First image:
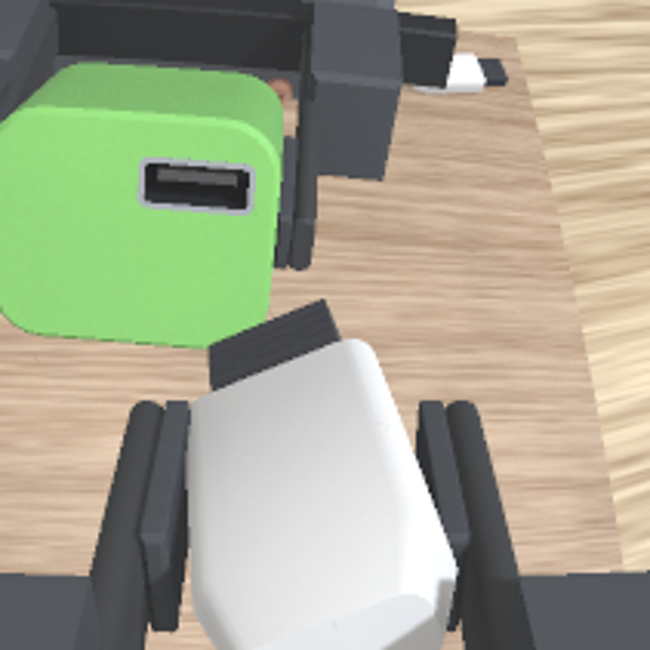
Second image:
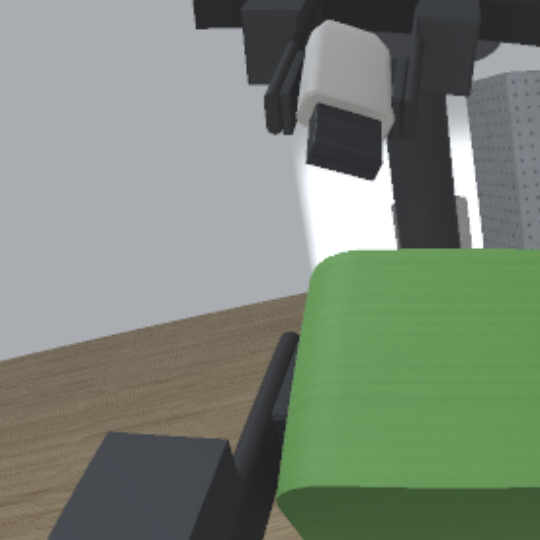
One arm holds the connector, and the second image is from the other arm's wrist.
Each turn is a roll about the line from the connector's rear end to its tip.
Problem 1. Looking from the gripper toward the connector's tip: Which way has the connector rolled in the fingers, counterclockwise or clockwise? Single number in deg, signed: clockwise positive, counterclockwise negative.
-21
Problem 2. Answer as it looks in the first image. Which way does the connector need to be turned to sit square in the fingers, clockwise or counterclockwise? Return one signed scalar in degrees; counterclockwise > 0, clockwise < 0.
-21
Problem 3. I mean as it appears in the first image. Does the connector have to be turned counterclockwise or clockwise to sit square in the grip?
clockwise
